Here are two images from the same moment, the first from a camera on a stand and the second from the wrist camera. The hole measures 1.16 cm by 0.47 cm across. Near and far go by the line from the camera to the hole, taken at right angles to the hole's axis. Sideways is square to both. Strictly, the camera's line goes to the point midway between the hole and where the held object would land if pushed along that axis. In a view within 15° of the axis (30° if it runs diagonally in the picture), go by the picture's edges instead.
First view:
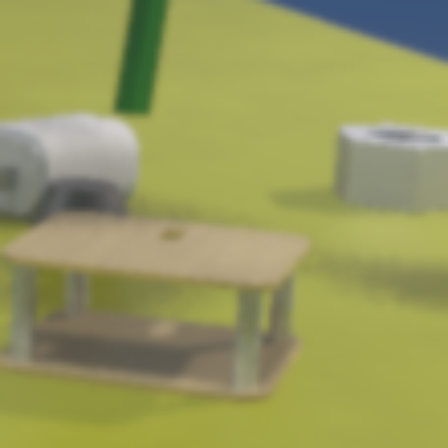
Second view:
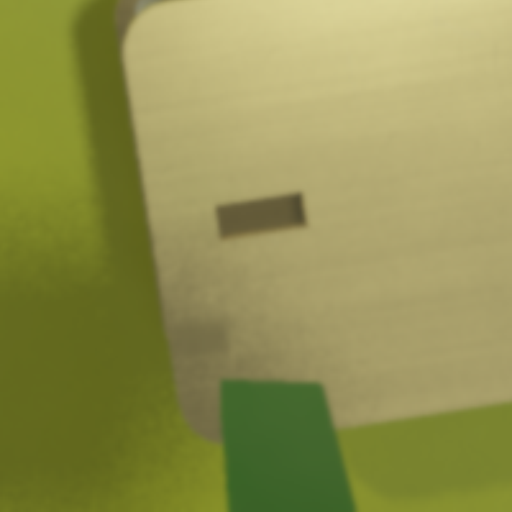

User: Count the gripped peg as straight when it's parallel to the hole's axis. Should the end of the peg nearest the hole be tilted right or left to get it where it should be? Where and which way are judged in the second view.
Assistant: left
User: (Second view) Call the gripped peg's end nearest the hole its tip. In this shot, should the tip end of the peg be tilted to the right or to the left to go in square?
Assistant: It should be tilted to the left.
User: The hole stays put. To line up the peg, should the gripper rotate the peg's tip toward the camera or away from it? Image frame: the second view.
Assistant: Rotate the tip 6° toward the camera.
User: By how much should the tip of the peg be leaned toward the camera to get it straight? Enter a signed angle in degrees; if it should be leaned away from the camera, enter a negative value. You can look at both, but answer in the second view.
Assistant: 6°
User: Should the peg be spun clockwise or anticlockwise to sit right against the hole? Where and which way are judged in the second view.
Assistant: anticlockwise
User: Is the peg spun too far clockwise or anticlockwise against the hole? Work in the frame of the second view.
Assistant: clockwise
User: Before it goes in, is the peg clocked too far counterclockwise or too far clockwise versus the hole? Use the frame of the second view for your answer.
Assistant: clockwise
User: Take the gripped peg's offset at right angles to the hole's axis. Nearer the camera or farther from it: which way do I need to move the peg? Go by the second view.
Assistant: Nearer the camera.
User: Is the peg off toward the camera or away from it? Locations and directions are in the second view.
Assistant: away
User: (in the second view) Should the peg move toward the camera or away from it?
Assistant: toward
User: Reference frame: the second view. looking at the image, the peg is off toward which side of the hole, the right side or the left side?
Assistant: the left side
